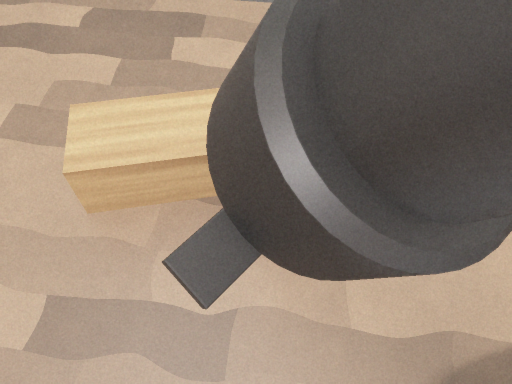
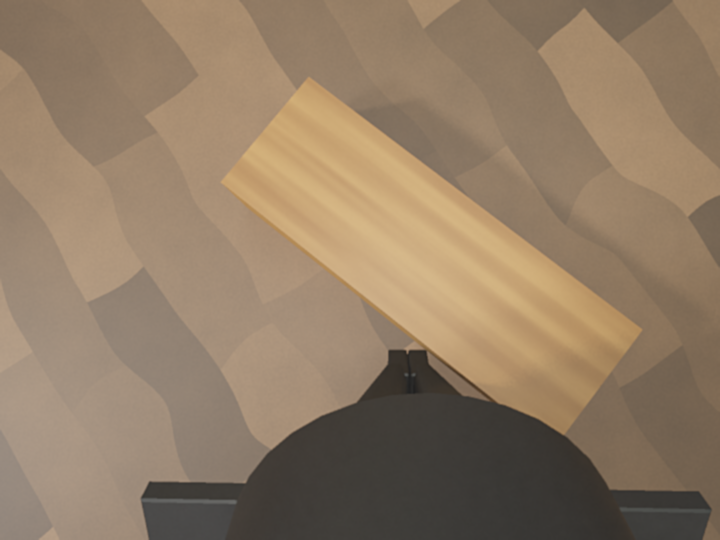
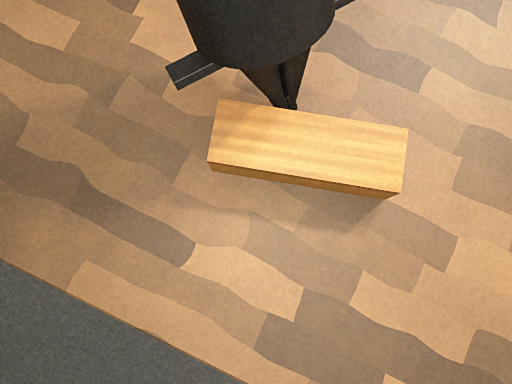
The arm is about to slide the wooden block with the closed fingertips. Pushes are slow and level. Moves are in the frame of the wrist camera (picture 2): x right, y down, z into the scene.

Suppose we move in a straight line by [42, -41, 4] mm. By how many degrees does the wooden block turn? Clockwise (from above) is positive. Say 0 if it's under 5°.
-47

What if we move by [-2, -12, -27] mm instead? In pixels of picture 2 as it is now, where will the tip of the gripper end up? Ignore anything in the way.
[409, 351]
